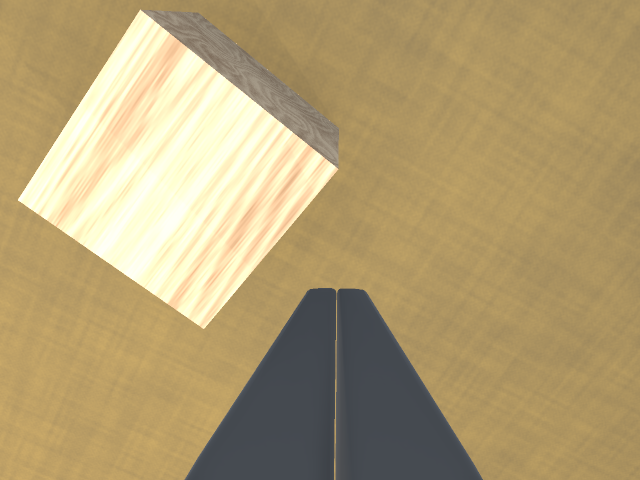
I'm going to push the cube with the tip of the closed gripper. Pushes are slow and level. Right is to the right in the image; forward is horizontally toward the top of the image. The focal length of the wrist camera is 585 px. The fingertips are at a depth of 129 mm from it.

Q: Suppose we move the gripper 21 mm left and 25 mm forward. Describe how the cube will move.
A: It slides, and turns counterclockwise by about 10° (seen from above).
